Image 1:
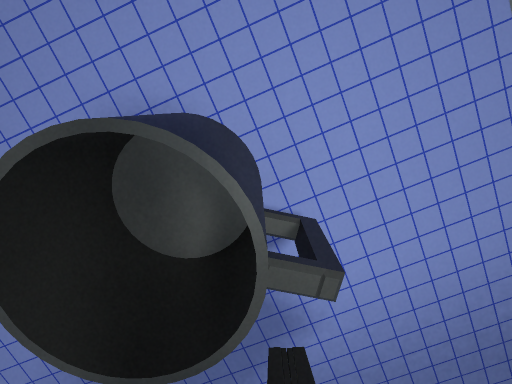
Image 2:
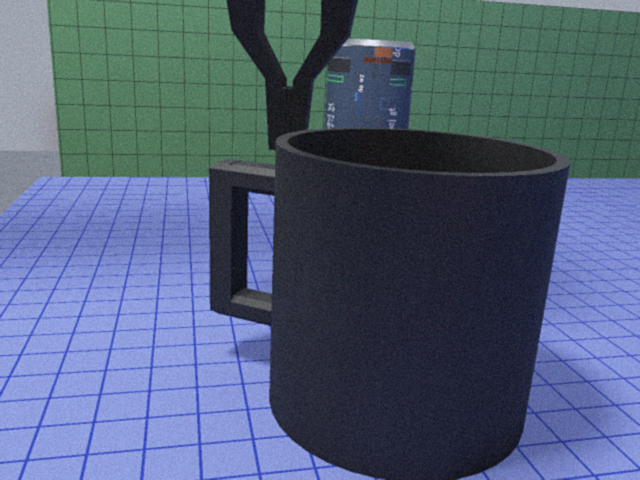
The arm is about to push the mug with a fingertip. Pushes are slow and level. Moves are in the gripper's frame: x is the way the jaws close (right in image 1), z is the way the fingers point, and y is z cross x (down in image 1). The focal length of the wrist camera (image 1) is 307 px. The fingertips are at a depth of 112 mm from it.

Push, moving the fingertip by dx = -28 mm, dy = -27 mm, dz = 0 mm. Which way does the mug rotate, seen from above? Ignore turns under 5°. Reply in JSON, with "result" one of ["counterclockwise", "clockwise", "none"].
{"result": "none"}
